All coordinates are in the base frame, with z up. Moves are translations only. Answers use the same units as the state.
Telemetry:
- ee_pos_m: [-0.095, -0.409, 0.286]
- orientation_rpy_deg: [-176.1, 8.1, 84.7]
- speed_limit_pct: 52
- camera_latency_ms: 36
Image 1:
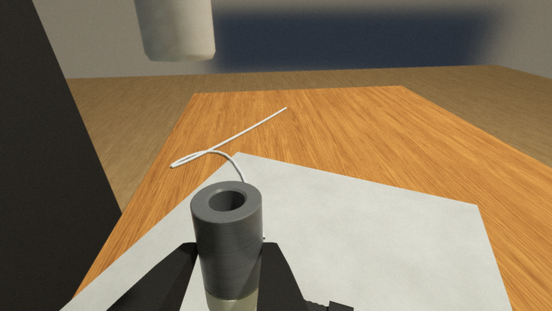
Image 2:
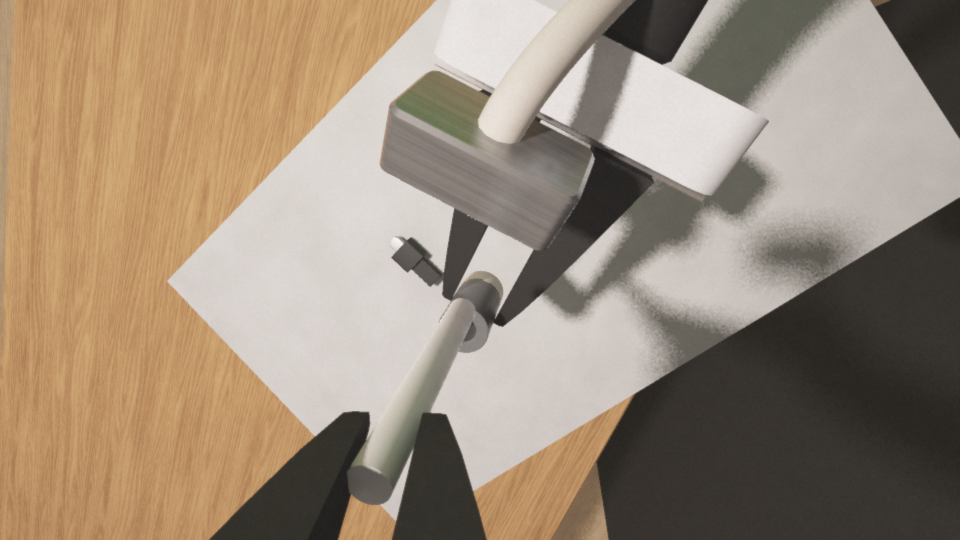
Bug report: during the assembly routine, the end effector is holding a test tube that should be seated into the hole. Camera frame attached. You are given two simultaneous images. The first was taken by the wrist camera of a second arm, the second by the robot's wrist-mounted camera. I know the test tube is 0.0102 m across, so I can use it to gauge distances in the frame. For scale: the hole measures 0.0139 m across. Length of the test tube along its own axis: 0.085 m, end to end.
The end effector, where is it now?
[-0.095, -0.409, 0.286]
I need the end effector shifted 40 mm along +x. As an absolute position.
[-0.055, -0.409, 0.286]
